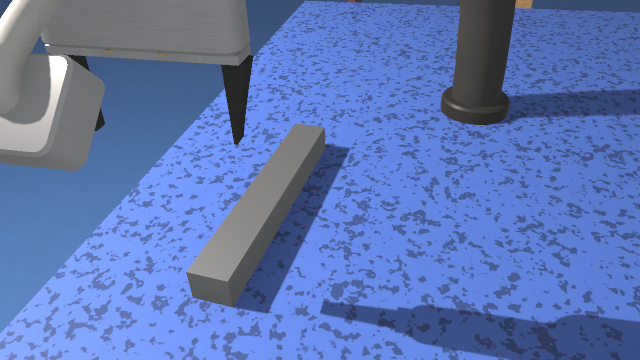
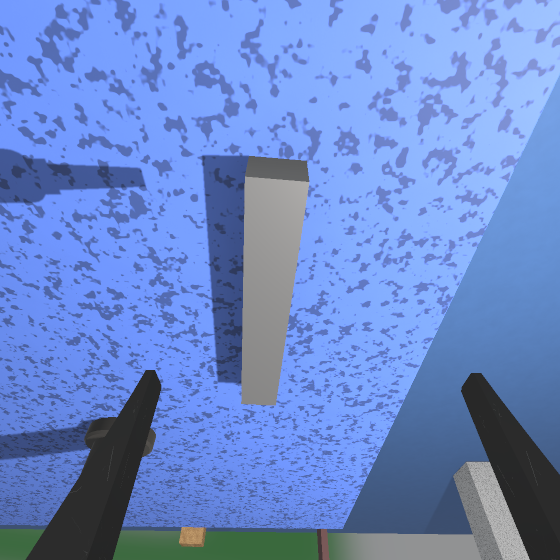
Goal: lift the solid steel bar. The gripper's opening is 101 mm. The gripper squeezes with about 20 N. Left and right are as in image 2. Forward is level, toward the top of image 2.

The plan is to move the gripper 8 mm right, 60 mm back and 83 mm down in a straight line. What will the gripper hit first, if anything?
Nothing
